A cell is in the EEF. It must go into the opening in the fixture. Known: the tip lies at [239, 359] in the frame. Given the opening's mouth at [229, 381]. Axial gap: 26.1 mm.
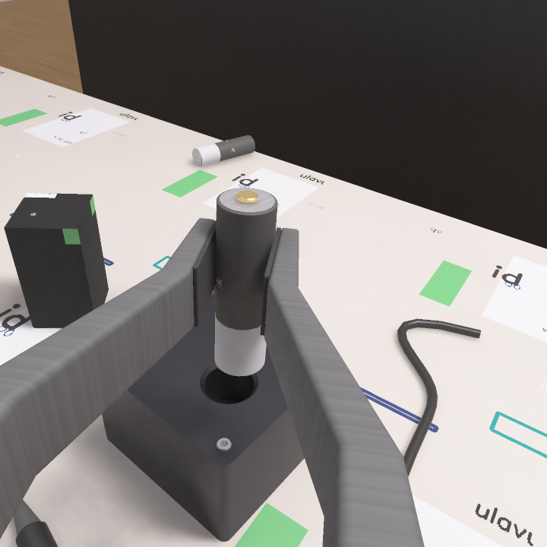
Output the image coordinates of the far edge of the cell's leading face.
[239, 342]

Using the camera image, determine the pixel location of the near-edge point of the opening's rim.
[228, 401]

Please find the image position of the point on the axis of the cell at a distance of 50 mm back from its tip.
[247, 199]

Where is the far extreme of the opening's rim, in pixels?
[229, 362]

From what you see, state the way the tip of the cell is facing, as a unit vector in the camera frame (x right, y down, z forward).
[-0.08, 0.83, 0.55]

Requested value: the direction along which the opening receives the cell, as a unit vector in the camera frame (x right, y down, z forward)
[-0.06, 0.80, 0.60]

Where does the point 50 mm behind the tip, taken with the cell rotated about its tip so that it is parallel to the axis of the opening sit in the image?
[243, 204]

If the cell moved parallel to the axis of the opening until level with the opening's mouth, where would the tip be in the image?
[238, 418]

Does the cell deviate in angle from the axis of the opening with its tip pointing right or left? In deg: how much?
Left, 1 degree

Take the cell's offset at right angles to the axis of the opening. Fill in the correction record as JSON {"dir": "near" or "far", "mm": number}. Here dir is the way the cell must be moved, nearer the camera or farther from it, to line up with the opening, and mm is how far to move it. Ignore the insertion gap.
{"dir": "far", "mm": 15.2}

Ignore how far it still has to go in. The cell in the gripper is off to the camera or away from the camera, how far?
To the camera, 15.2 mm.

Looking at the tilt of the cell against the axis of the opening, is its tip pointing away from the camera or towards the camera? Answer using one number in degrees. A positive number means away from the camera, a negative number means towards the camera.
-3

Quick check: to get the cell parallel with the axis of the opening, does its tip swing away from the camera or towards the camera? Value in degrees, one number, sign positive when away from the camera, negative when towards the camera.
+3
